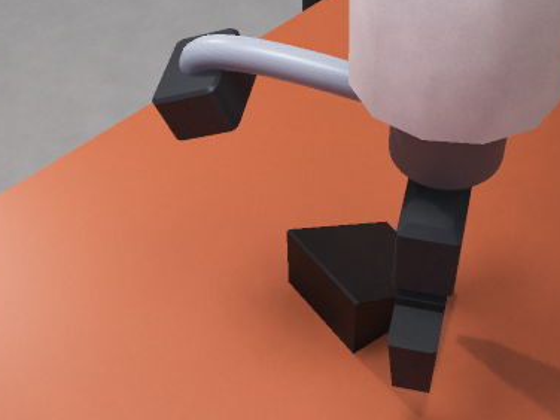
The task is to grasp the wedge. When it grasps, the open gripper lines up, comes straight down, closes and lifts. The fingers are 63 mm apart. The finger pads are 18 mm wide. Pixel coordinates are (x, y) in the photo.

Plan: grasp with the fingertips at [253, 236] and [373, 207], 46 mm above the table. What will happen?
The fingers miss it, and close on air.
